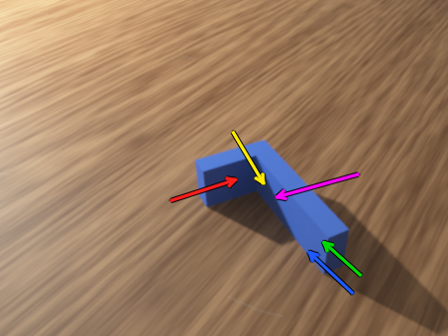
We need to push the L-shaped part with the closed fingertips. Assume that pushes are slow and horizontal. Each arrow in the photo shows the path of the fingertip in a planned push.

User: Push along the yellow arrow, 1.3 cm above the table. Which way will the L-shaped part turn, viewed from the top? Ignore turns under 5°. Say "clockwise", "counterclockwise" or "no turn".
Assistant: no turn
